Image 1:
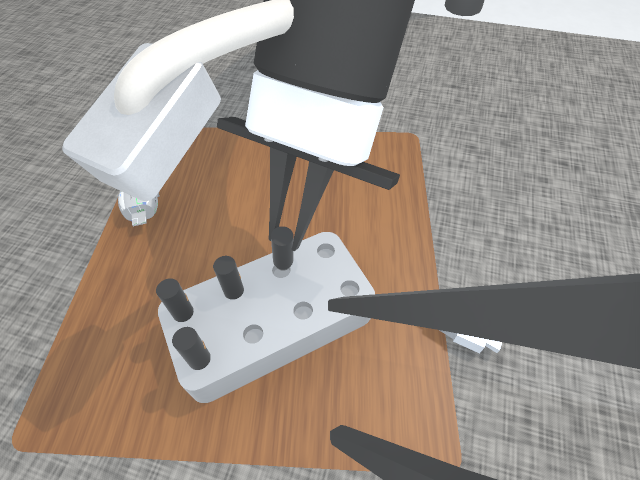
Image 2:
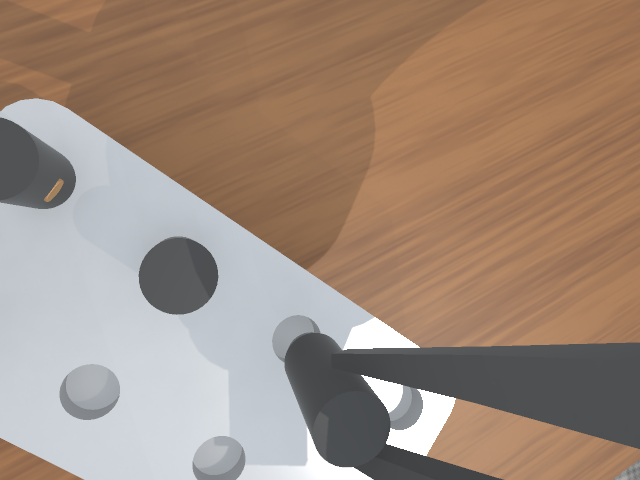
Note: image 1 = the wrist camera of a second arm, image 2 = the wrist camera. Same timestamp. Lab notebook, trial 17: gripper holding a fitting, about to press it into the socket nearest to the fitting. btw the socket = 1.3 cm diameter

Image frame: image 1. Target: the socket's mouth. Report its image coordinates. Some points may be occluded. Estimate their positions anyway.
[281, 269]
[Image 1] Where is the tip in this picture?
[283, 264]
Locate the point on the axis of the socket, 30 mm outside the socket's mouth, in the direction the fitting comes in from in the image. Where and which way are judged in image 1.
[277, 245]
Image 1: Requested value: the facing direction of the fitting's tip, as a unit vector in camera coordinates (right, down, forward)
[-0.06, 0.49, 0.87]
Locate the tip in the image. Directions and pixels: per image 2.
[307, 351]
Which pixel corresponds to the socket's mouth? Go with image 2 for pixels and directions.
[297, 340]
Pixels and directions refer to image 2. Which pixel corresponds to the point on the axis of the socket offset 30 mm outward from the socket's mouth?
[331, 370]
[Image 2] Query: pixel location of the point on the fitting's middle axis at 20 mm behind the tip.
[326, 383]
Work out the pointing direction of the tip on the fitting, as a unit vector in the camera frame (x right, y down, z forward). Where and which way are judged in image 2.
[-0.21, -0.13, 0.97]
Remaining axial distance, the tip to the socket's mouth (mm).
6.3 mm
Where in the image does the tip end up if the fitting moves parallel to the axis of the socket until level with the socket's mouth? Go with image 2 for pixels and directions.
[301, 345]
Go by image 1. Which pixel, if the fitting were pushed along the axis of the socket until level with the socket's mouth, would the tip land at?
[284, 269]
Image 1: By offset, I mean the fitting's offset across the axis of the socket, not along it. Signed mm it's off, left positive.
-1.9 mm
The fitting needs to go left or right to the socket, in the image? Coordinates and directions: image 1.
Left
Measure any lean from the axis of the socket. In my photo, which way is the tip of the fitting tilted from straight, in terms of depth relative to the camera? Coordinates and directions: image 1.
Away from the camera
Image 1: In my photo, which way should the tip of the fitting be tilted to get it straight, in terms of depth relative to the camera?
Toward the camera
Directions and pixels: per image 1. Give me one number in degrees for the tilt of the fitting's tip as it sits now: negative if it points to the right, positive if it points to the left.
+3°
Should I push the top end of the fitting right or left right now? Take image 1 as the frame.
Left
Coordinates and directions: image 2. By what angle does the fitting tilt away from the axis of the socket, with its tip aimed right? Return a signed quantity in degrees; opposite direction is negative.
3
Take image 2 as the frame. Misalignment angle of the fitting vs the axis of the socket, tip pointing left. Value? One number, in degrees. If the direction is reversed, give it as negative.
-3
